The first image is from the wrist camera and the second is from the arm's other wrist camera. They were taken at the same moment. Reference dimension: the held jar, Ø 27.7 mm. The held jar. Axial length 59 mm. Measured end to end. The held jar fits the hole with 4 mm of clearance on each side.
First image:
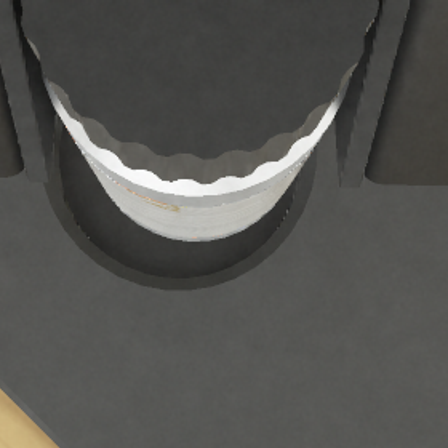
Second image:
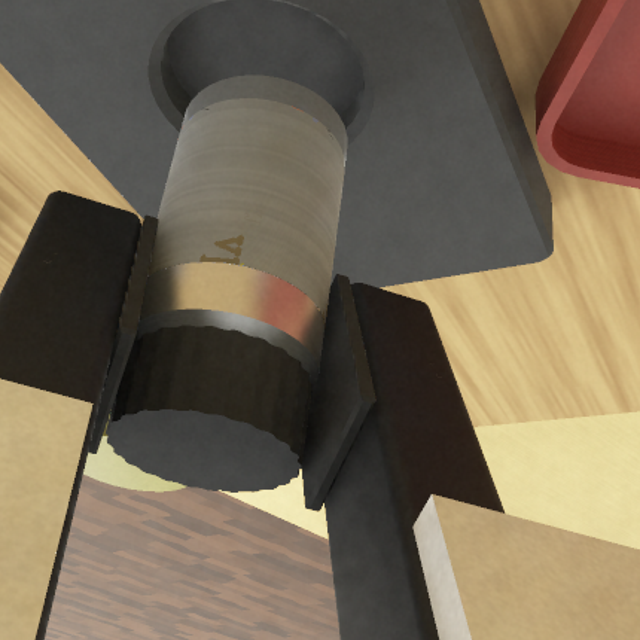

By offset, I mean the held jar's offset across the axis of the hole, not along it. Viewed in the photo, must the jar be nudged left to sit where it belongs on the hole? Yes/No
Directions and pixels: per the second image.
Yes
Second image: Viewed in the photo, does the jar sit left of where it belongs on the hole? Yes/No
No
